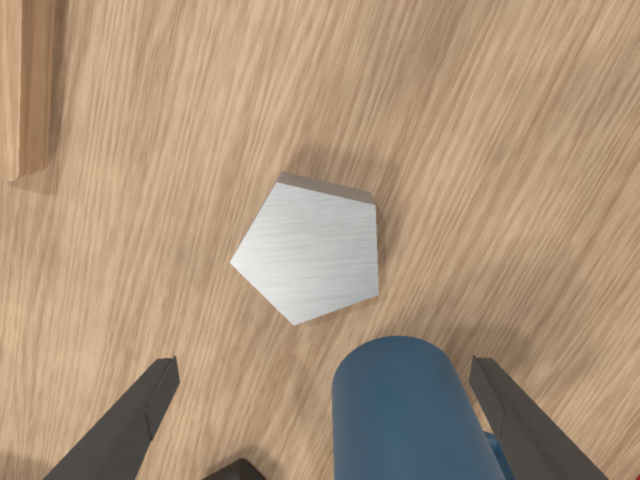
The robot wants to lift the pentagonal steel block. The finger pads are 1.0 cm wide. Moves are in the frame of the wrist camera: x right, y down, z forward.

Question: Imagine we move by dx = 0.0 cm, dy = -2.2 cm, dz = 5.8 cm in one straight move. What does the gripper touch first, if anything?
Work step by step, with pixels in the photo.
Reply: Path of the gripper's tip: (324, 368) to (323, 278)
Height above the table: 10.5 cm to 4.3 cm
Nothing is in the way.
Answer: Nothing

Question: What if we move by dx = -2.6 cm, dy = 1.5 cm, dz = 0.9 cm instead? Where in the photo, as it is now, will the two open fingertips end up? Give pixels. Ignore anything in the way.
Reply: (105, 408) and (378, 408)

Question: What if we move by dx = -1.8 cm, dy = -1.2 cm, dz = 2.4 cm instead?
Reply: (151, 315) and (396, 315)

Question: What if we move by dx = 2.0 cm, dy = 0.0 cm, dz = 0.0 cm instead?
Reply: (244, 369) and (537, 368)
